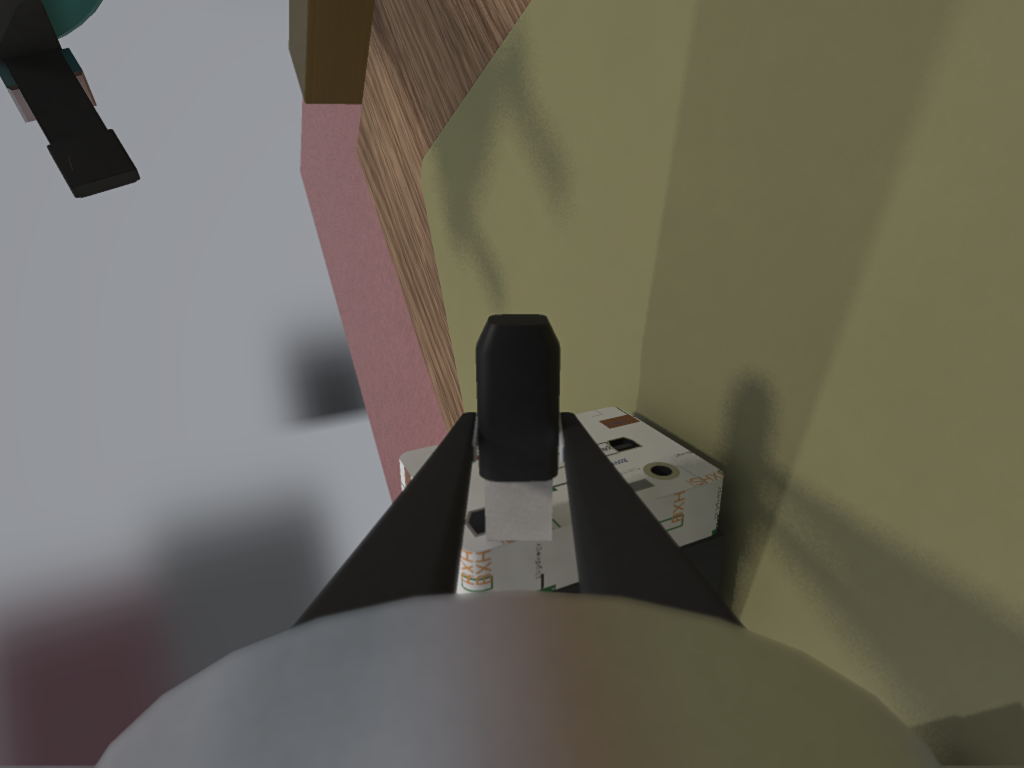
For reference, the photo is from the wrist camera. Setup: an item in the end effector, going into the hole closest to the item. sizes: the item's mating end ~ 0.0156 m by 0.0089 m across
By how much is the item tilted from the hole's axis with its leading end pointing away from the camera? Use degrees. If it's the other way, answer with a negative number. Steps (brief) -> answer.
If it were straight, the item would be seen about 56° from end-on
It's seen about 56° from end-on
Its rear end leans 56 - 56 = 0°
Answer: 0

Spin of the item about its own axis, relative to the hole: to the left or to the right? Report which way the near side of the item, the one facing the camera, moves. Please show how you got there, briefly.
Across its leading end, its midline runs from (486, 530) to (550, 530)
Matched to the hole, that would run from (489, 539) to (546, 522)
So it's rolled about 27° to the left
Answer: left

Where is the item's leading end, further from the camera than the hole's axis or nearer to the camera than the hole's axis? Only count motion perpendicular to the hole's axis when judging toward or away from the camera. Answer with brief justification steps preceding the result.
Leading end at (518, 530), hole at (499, 516)
Gap along the axis ≈ 0.2 mm
Pushed straight in, it lands at (518, 530)
Its miss has a component of 14.8 px nearer to the camera
Scale that way ≈ 2.29 px/mm
Offset = 14.8 / 2.29 = 6.5 mm
Answer: nearer

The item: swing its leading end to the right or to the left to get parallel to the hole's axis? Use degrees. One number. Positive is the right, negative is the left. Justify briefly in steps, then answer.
Leading end at (518, 530)
50 mm back along its center line: (517, 334)
If it were straight, that would be at (517, 334)
The difference has a component of 0.0 px to the right
At about 4.62 px/mm, that's 0.0 / 4.62 = 0.0 mm
Its rear end leans asin(0.0 / 50) = 0° that way
Answer: 0

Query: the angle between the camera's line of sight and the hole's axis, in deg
57°

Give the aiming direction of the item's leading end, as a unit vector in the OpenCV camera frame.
[0.00, 0.93, 0.35]

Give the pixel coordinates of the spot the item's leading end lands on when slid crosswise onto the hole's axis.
(499, 515)
